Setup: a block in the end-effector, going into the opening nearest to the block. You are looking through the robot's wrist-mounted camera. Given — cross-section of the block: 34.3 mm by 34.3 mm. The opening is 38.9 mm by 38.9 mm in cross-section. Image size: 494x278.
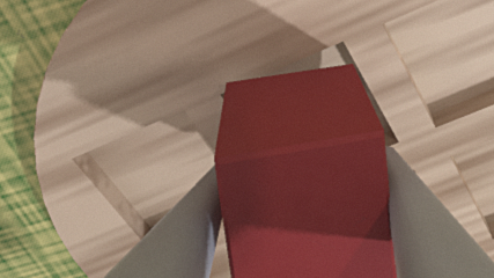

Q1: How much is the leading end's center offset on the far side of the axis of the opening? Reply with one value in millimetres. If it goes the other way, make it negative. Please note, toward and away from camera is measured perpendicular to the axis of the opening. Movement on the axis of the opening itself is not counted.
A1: -2.1
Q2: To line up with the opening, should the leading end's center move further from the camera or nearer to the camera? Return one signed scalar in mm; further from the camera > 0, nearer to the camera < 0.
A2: 2.1
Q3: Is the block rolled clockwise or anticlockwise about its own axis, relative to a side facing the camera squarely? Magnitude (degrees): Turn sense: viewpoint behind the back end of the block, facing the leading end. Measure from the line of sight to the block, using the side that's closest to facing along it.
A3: 1° clockwise
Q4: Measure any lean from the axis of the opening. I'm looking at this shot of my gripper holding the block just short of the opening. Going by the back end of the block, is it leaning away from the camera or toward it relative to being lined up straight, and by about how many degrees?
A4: Toward the camera, 13°
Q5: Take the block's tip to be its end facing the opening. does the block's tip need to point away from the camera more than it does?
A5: no
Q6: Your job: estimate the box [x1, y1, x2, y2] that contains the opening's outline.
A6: [220, 41, 399, 188]
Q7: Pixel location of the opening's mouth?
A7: (311, 119)
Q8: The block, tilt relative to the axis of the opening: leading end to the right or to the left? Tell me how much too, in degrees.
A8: 6° left
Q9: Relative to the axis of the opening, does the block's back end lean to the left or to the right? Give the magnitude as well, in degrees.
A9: 6° right
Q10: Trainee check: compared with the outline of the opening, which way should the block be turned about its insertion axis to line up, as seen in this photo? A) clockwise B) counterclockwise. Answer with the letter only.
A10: B
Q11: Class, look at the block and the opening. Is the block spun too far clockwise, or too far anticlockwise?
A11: clockwise
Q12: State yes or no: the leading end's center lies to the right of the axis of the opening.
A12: no
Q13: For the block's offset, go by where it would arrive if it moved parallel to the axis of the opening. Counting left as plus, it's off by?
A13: 4.0 mm
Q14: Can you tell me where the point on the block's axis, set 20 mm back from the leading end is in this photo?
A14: (302, 171)
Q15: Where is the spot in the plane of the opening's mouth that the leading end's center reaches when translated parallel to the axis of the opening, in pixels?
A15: (298, 112)
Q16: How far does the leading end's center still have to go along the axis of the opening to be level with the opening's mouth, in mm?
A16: 7.3 mm
